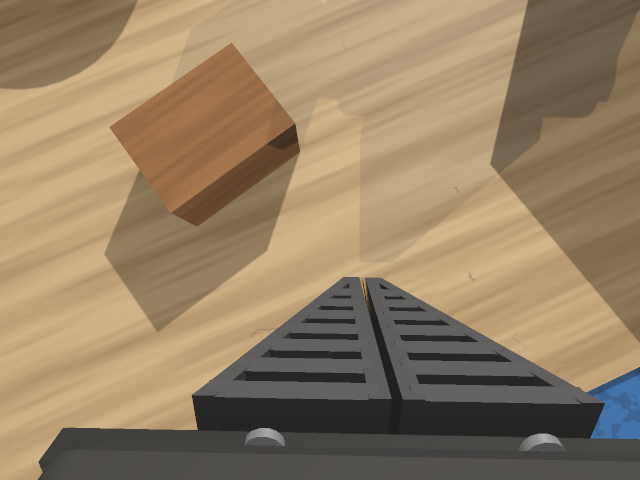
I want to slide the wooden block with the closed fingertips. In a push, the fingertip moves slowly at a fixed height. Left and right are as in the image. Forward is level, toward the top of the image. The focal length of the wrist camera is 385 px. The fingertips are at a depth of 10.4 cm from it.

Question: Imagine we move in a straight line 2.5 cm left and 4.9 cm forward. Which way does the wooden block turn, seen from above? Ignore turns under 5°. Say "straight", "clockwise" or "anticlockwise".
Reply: anticlockwise
